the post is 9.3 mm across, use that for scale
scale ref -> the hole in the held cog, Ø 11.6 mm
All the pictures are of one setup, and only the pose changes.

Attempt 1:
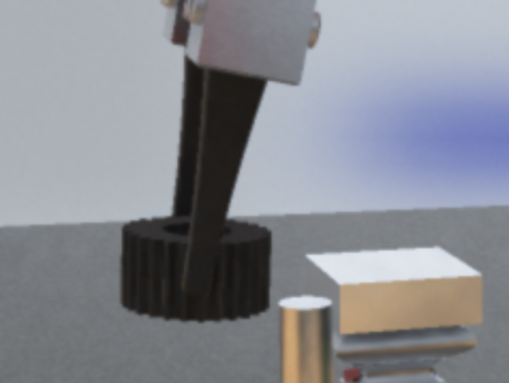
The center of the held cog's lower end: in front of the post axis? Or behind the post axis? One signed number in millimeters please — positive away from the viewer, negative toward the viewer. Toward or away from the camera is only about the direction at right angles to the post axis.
-8.3
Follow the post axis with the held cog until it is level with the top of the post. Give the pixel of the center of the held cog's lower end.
(196, 316)
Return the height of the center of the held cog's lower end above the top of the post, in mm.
2.1

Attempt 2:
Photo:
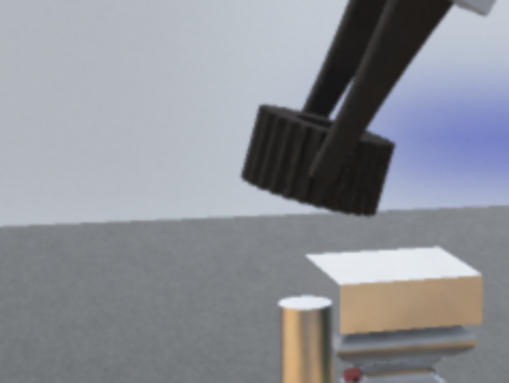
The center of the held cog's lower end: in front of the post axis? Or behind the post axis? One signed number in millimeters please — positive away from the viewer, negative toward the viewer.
5.0
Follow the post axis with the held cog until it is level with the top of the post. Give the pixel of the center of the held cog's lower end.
(311, 296)
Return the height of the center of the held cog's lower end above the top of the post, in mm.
18.3

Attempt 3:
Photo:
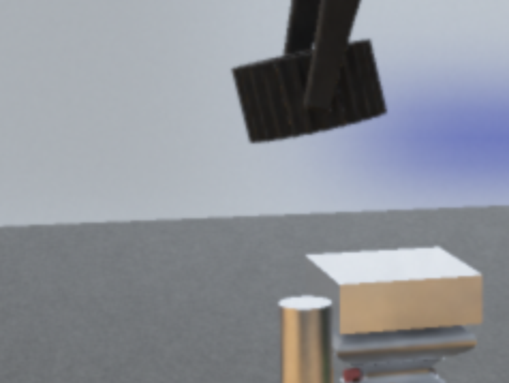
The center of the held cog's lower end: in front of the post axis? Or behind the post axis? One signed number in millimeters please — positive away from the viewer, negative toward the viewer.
4.7
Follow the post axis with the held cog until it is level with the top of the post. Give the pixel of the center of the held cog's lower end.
(322, 296)
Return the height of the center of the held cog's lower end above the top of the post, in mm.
30.4

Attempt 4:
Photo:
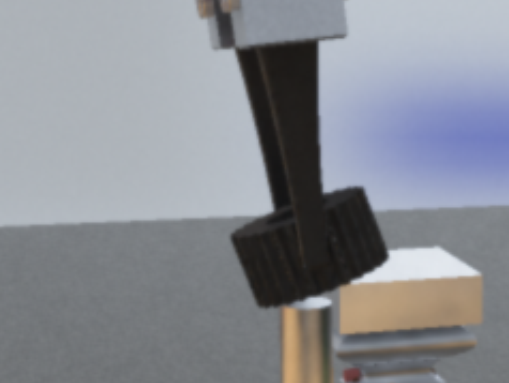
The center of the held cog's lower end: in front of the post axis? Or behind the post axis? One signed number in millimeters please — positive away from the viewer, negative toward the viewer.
-2.6
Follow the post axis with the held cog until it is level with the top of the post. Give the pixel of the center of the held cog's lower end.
(324, 305)
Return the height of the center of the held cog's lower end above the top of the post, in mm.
4.5

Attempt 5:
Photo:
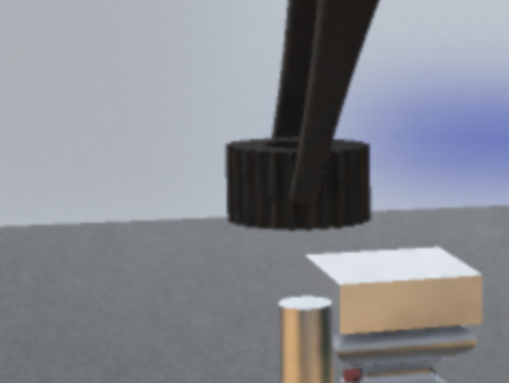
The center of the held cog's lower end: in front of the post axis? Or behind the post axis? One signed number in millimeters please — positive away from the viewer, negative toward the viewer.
-2.1
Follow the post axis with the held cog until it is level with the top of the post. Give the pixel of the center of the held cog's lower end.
(301, 305)
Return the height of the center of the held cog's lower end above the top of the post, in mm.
15.3

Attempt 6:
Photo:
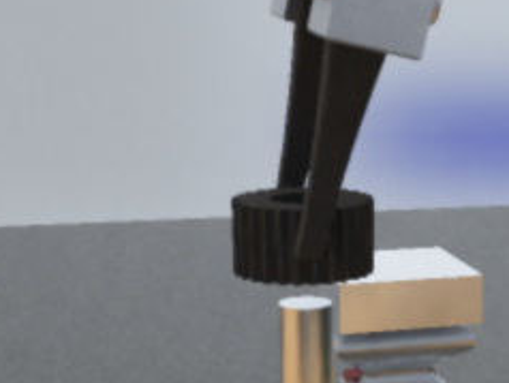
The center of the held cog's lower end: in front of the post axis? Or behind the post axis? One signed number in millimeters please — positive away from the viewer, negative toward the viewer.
0.0
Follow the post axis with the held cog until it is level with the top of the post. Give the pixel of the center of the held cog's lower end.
(305, 302)
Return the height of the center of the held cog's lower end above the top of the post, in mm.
5.7
